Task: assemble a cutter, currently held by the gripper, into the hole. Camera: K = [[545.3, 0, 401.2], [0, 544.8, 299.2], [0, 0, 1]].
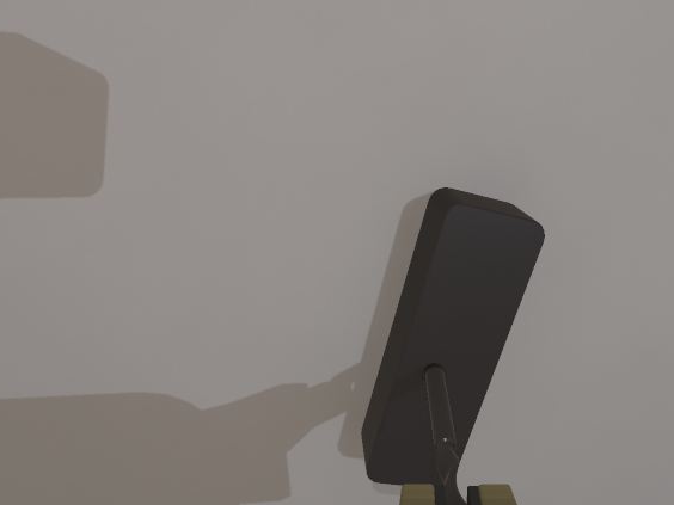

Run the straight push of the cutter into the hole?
Not yet. Swing the cutter's tail end 7° right, pivoting on its leading end. Shift the cutter 1 mm to the far side. Then push it straight in.
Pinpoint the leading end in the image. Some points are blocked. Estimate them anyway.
(434,373)
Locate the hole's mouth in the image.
(433,372)
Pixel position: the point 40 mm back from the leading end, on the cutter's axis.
(451,483)
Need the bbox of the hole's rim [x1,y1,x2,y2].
[423, 364, 442, 381]
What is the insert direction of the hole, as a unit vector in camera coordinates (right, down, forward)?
[-0.15, -0.40, 0.90]
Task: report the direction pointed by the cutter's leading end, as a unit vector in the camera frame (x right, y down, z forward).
[-0.04, -0.46, 0.89]
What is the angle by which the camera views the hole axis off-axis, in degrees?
34°
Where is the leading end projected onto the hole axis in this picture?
(434,376)
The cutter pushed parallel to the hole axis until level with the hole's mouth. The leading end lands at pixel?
(433,370)
